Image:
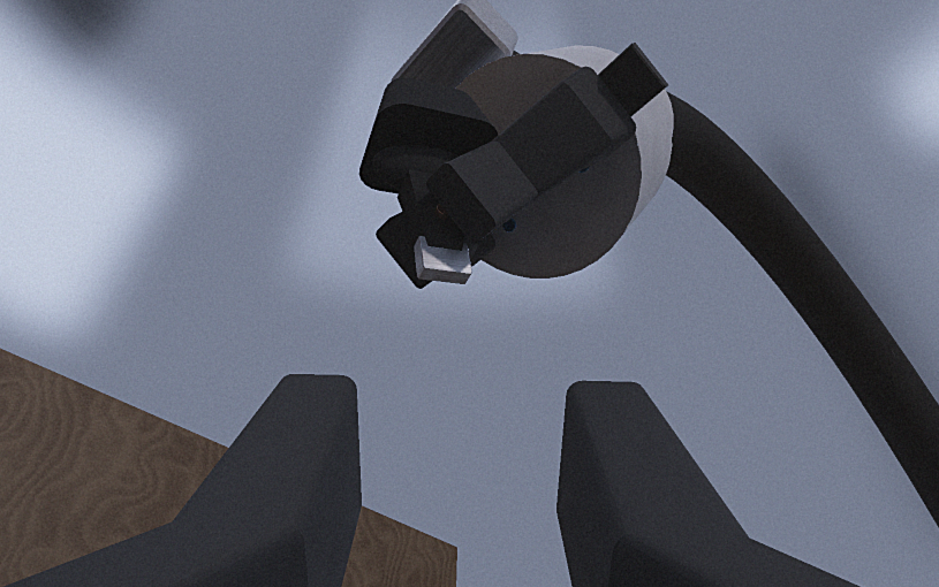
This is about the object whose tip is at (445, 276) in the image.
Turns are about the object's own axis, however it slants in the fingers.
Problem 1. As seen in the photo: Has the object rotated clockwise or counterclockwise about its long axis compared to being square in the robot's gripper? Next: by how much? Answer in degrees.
19.6 degrees counterclockwise
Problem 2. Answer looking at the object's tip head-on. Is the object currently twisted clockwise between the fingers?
no
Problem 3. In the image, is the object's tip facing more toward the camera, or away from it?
toward
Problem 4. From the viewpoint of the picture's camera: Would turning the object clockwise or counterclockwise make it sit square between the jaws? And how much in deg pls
19.6 degrees clockwise
